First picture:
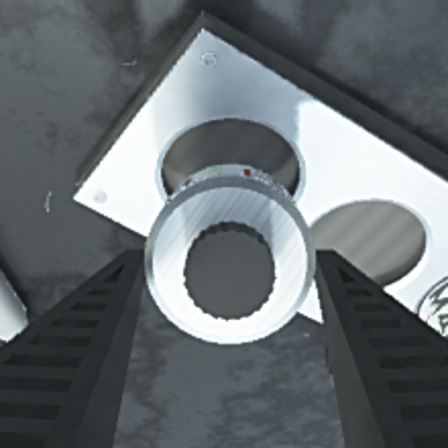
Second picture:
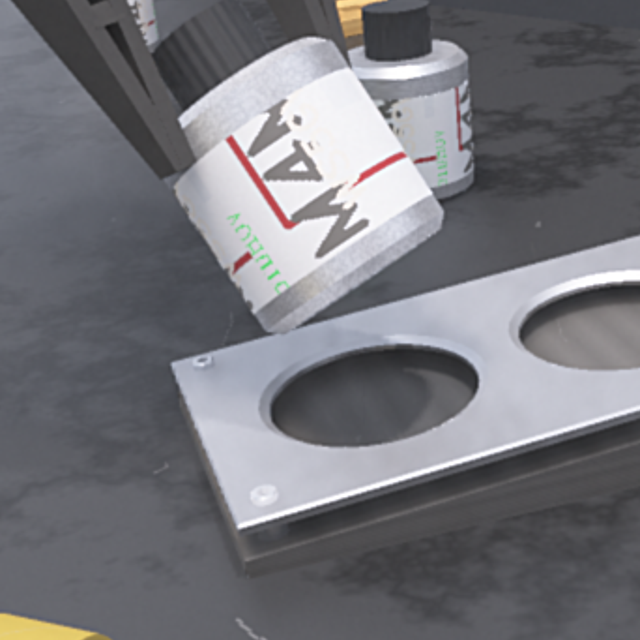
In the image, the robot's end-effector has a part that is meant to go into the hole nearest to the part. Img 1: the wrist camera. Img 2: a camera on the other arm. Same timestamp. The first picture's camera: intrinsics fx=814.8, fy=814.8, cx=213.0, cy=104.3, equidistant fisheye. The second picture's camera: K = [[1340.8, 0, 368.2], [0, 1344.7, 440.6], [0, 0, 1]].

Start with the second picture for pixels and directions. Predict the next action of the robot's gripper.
Tilt the part's back end 24° right and 23° towards the camera, pivoting on its leading end. Shift the part 1.2 mm left and 1.2 mm away from the camera. Then slide it straight in.
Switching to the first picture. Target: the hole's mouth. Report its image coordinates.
[230, 178]
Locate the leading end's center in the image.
[230, 234]
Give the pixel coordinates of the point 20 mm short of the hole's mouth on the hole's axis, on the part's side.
[230, 229]
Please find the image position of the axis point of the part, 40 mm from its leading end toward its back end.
[229, 267]
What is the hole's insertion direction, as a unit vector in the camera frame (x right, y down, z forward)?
[0.02, -0.55, 0.84]
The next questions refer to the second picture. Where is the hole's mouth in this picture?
[372, 387]
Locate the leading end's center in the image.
[361, 282]
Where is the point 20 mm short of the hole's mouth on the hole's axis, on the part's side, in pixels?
[353, 280]
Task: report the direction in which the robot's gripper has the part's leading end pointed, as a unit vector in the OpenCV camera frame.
[0.56, 0.83, 0.09]
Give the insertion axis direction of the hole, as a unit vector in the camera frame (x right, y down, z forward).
[0.16, 0.86, 0.49]
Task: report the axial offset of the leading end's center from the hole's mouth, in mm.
19.9 mm
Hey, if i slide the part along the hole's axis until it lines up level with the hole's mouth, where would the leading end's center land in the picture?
[380, 389]
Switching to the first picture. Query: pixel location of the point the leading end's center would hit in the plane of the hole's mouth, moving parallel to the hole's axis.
[230, 183]
